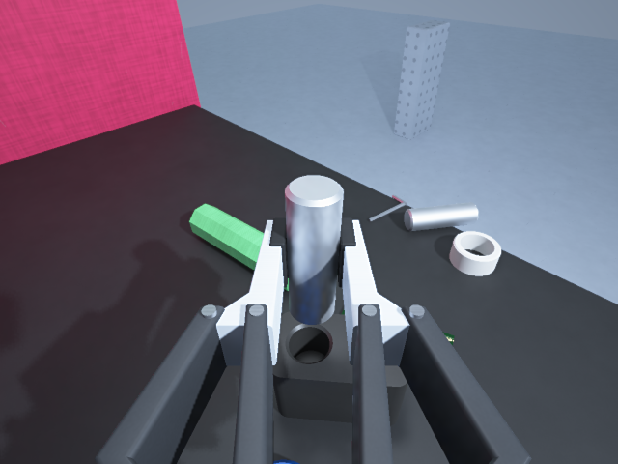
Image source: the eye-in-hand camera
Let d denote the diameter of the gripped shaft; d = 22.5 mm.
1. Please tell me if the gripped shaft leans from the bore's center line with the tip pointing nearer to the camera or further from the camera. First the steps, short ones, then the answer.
Tip at (311, 308)
50 mm back along its center line: (313, 227)
If it were straight, that would be at (308, 230)
The difference has a component of 3.6 px further from the camera
At about 1.55 px/mm, that's 3.6 / 1.55 = 2.3 mm
Its tail end leans asin(2.3 / 50) = 3° that way, so its tip points nearer to the camera
Answer: Nearer
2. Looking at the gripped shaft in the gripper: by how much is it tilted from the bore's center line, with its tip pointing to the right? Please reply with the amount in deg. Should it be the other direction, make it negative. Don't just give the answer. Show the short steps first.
Tip at (311, 308)
50 mm back along its center line: (313, 227)
If it were straight, that would be at (308, 230)
The difference has a component of 5.7 px to the right
At about 2.45 px/mm, that's 5.7 / 2.45 = 2.3 mm
Its tail end leans asin(2.3 / 50) = 3° that way, so its tip points to the left
Answer: -3
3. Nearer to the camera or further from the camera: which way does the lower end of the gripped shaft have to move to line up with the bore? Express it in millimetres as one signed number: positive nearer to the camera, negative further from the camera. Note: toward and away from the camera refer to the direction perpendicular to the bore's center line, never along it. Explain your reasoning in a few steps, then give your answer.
Tip at (311, 308), bore at (309, 342)
Gap along the axis ≈ 40.6 mm
Pushed straight in, it lands at (314, 354)
Its miss has a component of 12.1 px nearer to the camera
Scale that way ≈ 1.54 px/mm
Offset = 12.1 / 1.54 = 7.9 mm
Answer: -7.9
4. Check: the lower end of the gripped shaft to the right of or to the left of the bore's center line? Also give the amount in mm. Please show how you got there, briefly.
Tip at (311, 308), bore at (309, 342)
Gap along the axis ≈ 40.6 mm
Pushed straight in, it lands at (314, 354)
Its miss has a component of 4.2 px to the right
Scale that way ≈ 1.74 px/mm
Offset = 4.2 / 1.74 = 2.4 mm
Answer: Right, 2.4 mm
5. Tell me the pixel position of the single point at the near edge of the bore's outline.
(310, 361)
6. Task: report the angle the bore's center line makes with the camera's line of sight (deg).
33°
